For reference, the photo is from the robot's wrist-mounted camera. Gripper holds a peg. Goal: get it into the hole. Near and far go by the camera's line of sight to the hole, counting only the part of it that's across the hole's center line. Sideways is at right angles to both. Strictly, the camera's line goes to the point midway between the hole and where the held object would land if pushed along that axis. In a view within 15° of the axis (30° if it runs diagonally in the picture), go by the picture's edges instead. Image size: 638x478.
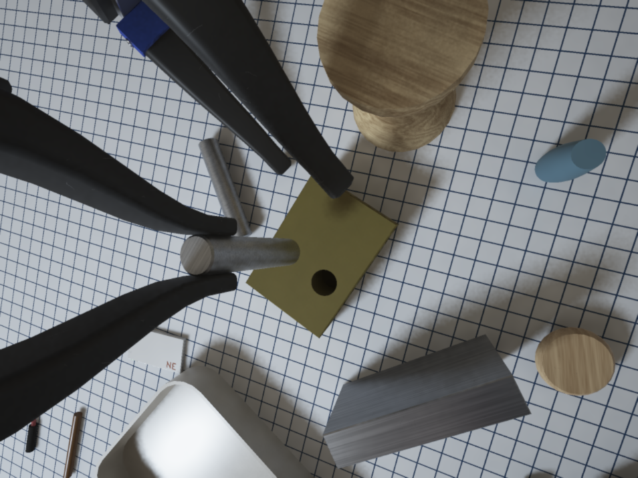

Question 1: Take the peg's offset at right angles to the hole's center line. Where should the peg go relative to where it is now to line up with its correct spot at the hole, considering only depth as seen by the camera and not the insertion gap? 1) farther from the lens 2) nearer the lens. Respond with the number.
2

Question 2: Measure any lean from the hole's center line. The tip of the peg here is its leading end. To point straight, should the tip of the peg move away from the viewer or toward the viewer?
away

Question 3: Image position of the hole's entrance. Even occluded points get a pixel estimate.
(323, 282)

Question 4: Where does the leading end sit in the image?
(288, 251)

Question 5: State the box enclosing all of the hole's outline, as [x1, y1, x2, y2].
[311, 269, 336, 295]

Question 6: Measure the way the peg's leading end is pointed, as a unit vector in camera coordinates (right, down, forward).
[0.34, 0.02, 0.94]

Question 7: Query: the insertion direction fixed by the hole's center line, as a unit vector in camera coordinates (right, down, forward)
[0.26, -0.05, 0.97]

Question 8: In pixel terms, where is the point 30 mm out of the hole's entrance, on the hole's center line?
(310, 292)

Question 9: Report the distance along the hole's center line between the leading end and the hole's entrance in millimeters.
26 mm

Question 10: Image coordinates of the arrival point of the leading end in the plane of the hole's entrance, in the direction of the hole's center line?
(302, 248)

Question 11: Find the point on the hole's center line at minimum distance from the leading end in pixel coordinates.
(312, 291)

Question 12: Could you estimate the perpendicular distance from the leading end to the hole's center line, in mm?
26
